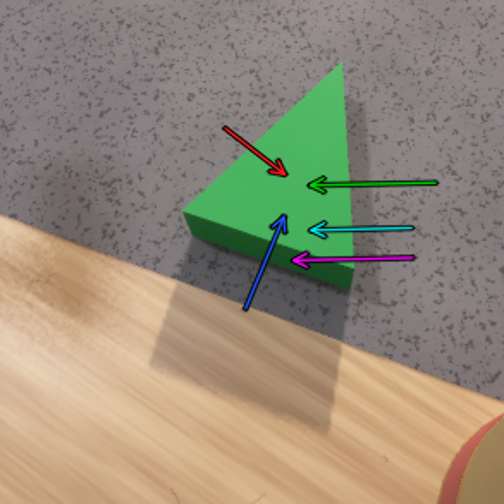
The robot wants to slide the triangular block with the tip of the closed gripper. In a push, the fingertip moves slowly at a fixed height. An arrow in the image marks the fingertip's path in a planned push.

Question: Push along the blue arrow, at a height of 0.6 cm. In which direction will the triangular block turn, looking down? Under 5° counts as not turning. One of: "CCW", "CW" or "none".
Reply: none
